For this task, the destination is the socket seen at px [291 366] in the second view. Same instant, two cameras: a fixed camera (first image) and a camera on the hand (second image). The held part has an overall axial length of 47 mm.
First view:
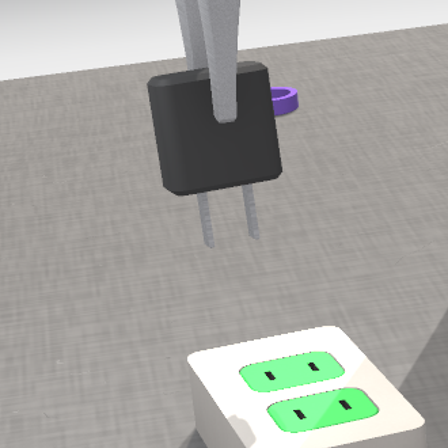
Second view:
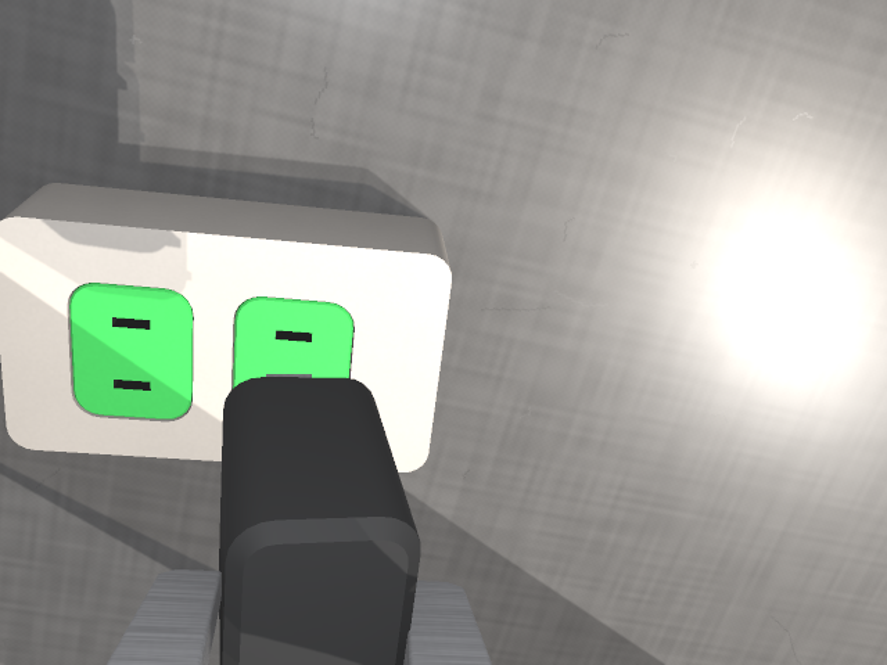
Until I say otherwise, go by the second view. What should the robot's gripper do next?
Tilt the held part's back end 8 degrees left, pivoting on its tip. Shift the held part 12.5 mm away from the camera. Then slide it straight in.
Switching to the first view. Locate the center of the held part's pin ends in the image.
(232, 242)
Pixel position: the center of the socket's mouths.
(291, 371)
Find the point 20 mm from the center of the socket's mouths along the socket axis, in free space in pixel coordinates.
(284, 305)
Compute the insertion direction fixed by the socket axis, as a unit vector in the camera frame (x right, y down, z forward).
[0.09, 0.93, 0.36]
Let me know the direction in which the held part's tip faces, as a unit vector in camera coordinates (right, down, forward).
[0.14, 0.97, 0.22]
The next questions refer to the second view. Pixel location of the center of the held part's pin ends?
(286, 416)
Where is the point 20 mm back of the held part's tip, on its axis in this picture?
(297, 497)
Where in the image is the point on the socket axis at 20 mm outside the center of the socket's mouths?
(283, 419)
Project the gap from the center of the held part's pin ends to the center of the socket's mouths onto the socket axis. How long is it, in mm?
40.4 mm
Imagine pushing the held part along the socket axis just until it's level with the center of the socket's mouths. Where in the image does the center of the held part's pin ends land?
(303, 307)
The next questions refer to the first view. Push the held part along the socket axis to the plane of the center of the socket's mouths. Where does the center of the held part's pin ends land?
(248, 378)
